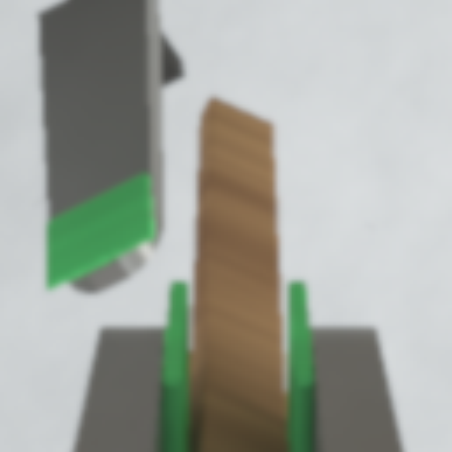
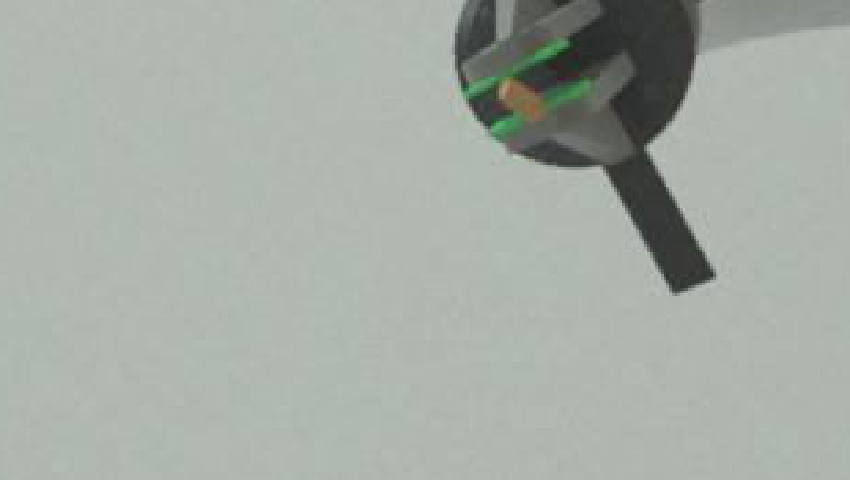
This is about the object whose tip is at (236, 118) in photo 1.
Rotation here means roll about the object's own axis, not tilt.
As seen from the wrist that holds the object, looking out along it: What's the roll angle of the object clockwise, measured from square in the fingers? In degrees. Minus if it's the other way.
26

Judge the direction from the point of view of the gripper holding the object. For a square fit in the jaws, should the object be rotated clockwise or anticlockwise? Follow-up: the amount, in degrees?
anticlockwise, 26°

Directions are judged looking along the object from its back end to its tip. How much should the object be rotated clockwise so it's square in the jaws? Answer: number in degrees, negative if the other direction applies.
-26

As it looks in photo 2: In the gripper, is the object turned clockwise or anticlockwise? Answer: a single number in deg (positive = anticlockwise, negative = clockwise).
26
